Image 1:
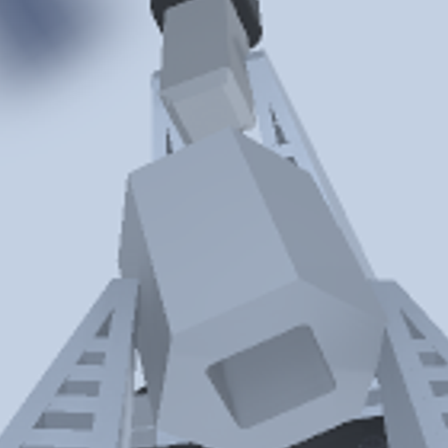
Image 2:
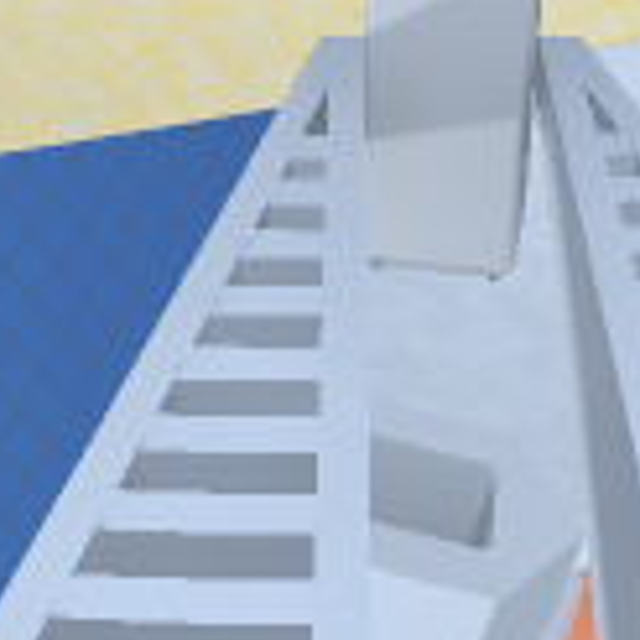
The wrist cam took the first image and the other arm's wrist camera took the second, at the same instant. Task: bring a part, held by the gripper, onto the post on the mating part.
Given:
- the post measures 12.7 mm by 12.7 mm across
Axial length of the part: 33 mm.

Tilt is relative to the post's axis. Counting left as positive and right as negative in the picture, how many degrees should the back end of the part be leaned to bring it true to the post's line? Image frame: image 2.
-12°
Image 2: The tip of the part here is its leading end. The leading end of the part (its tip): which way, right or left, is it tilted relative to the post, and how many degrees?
Right, 12°
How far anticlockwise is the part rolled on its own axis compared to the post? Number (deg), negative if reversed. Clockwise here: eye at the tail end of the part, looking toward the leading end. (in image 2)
-1
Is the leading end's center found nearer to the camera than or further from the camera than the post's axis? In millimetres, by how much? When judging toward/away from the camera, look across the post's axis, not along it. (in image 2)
1.6 mm nearer
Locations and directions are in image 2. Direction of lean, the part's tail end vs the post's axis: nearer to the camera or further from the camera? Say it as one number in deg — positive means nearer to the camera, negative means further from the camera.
3
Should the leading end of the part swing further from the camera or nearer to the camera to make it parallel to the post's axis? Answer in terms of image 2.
nearer
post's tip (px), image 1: (207, 115)
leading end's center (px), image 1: (213, 217)
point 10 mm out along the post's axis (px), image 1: (208, 149)
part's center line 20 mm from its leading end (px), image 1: (246, 307)
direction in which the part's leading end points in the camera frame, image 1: [-0.17, -0.53, 0.83]
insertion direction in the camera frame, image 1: [0.04, -0.55, 0.83]
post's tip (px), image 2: (442, 244)
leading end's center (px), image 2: (424, 489)
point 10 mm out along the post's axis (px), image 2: (436, 341)
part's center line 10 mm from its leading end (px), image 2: (397, 569)
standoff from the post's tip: 25.7 mm
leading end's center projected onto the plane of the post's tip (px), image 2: (440, 253)
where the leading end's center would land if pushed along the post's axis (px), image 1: (211, 123)
